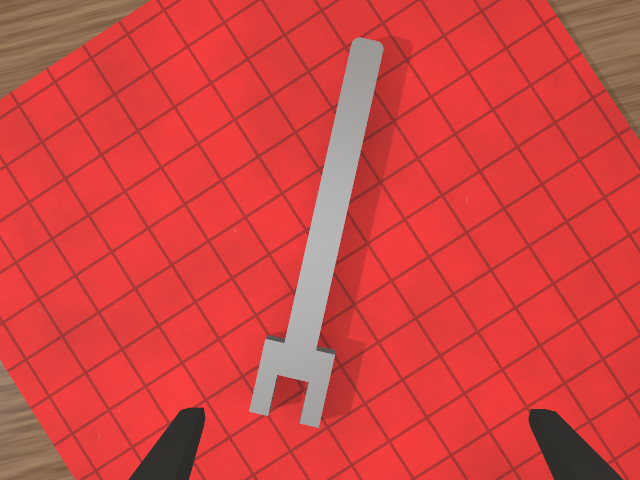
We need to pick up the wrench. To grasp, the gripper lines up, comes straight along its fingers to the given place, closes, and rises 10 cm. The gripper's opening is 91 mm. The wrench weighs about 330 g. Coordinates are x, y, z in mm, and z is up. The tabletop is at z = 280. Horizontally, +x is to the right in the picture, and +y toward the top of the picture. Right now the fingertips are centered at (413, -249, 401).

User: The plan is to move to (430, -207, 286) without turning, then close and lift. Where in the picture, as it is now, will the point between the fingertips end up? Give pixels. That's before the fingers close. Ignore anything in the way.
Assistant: (378, 253)

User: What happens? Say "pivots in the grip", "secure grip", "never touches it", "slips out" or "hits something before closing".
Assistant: secure grip

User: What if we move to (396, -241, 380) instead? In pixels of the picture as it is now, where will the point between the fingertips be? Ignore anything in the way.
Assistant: (308, 362)

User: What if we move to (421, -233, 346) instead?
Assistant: (372, 321)

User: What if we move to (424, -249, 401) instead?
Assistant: (404, 413)

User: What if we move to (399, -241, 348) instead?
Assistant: (318, 341)
